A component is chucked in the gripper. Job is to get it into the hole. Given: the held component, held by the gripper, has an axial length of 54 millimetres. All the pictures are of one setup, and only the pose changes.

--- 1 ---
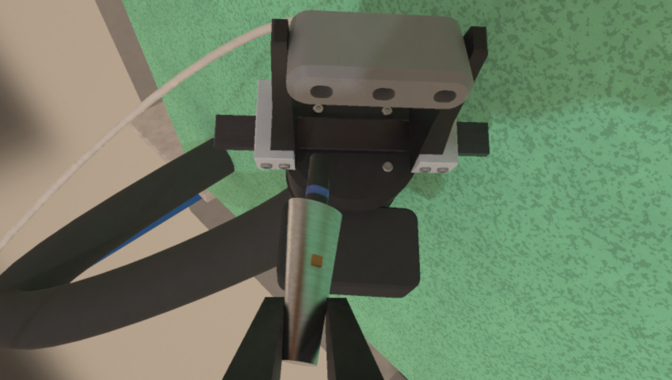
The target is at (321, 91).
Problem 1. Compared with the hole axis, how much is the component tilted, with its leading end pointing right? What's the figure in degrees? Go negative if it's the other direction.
5

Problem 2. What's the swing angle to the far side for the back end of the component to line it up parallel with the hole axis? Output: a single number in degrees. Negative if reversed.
0

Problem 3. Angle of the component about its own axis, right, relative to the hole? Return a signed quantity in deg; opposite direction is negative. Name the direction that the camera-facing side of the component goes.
28

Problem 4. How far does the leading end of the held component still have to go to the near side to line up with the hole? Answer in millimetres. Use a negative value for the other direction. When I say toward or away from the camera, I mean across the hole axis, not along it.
8.9

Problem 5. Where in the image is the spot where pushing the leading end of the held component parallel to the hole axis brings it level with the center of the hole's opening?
(321, 113)

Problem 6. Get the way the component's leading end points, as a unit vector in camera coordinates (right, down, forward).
[0.07, -0.86, 0.51]

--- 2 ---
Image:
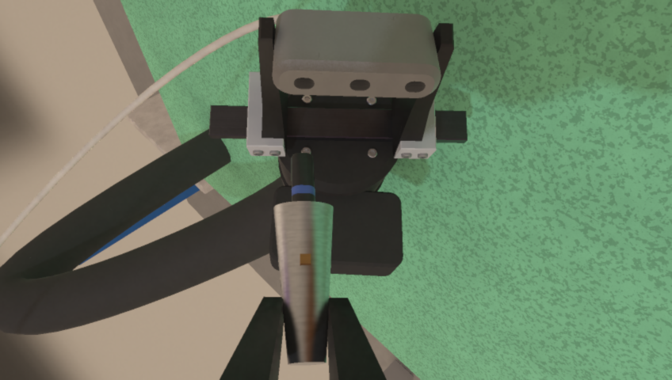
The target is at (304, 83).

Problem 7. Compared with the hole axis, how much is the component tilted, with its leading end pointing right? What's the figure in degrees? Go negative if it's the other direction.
-2

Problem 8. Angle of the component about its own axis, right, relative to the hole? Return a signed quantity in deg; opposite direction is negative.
2

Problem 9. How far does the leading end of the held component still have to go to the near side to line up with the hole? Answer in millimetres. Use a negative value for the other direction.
-1.2

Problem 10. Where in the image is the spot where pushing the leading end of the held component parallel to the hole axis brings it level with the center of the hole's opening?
(304, 80)

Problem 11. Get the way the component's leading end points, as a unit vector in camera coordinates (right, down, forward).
[-0.05, -0.87, 0.50]
